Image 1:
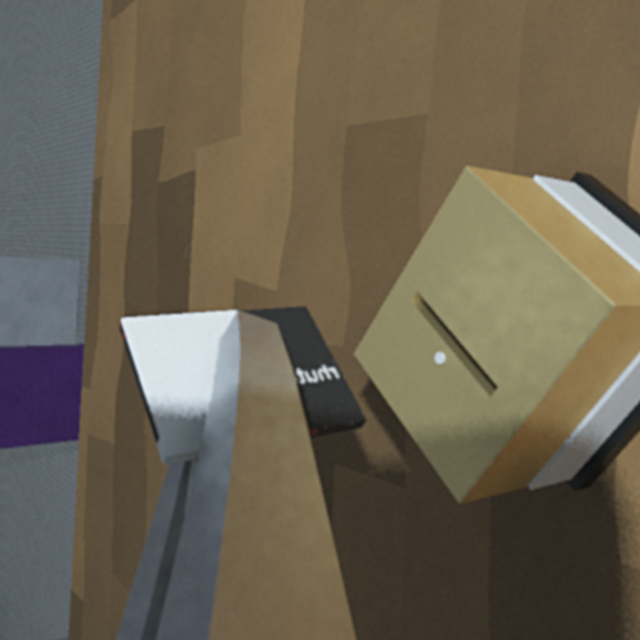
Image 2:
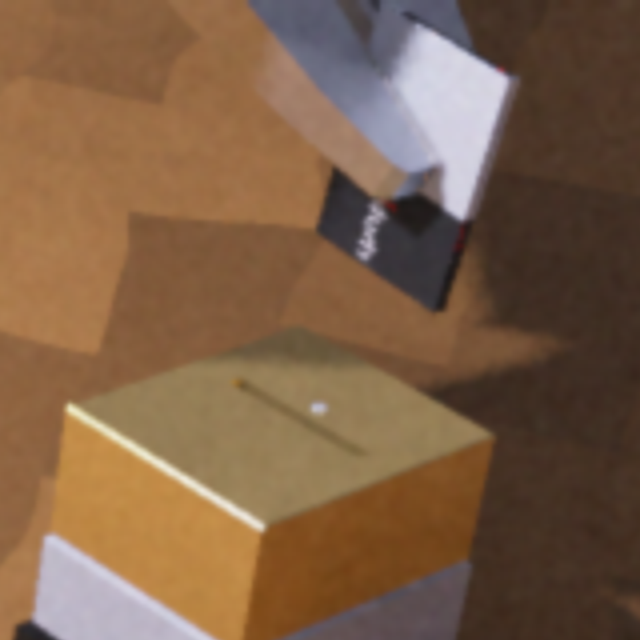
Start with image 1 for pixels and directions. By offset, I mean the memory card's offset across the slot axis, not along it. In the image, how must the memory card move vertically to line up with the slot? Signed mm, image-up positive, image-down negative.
+2.7 mm

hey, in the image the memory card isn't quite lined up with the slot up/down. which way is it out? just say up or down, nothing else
down

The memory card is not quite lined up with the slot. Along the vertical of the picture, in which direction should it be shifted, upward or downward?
Upward

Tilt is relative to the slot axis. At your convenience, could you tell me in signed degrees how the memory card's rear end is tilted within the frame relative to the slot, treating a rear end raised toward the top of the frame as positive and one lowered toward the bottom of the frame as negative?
-3°

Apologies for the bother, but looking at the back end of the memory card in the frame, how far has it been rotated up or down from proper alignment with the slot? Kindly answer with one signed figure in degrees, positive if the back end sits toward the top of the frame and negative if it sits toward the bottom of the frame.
-3°

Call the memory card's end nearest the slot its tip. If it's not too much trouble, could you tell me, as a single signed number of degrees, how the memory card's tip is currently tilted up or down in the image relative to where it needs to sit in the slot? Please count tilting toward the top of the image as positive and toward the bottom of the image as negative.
+3°

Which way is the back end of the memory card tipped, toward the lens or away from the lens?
Away from the lens

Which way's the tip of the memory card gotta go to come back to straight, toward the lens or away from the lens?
Away

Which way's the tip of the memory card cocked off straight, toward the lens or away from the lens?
Toward

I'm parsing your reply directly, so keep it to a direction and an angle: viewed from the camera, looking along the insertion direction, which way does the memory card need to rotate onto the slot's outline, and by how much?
counterclockwise 5°

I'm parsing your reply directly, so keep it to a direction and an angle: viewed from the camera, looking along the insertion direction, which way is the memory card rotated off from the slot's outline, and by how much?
clockwise 5°

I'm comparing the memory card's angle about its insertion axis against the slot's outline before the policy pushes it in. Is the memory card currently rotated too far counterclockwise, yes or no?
No.

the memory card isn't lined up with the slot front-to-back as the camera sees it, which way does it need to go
forward, toward the camera

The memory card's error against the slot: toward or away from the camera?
Away
